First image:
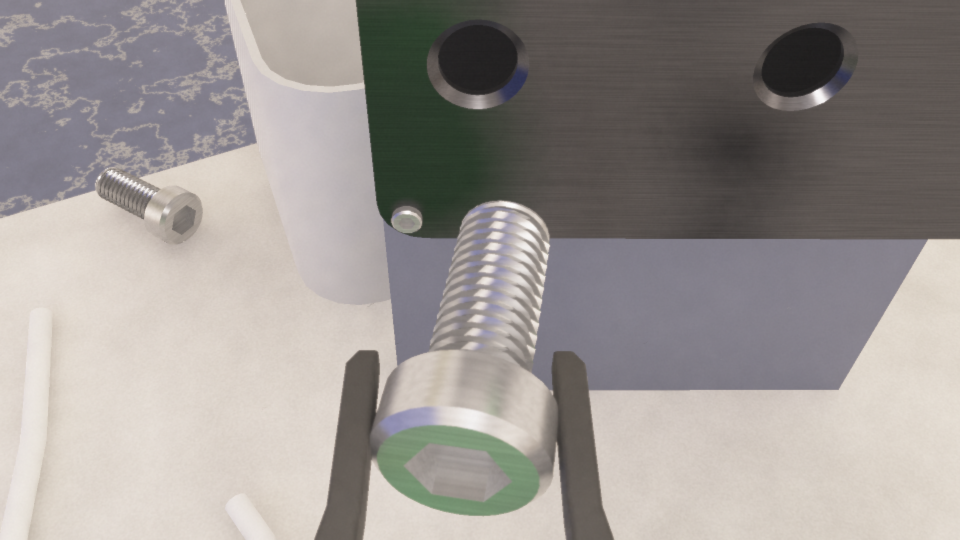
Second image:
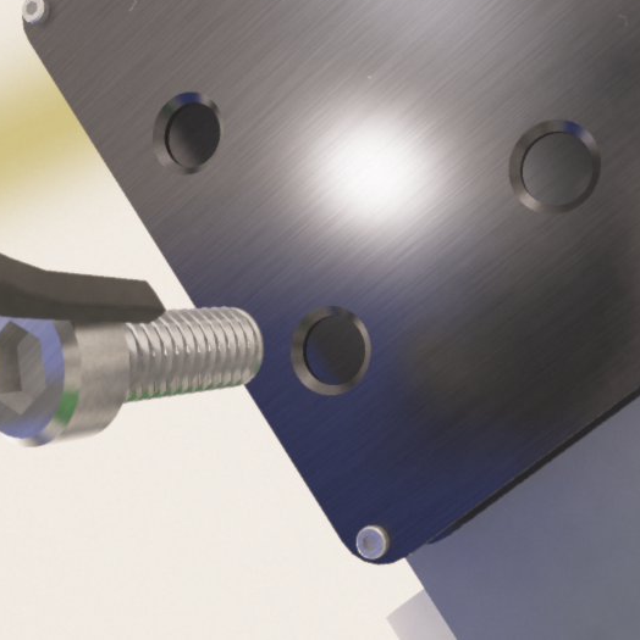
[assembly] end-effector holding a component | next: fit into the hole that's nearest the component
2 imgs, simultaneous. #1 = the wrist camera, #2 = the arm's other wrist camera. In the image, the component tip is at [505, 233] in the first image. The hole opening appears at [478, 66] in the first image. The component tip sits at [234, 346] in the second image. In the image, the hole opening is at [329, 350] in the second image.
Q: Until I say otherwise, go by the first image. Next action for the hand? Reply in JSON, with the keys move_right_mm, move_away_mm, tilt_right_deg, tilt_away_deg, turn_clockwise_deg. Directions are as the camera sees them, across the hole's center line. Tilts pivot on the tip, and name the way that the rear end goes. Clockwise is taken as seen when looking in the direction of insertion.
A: {"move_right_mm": -3.0, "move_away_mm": -2.0, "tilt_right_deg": 10, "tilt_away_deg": 3, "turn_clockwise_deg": 0}
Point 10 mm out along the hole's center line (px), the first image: [478, 103]
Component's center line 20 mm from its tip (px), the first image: [481, 351]
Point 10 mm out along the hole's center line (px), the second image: [302, 350]
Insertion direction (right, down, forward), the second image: [0.31, 0.04, 0.95]
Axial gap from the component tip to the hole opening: 36 mm
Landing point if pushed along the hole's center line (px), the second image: [347, 348]
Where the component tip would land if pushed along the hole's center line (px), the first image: [497, 76]
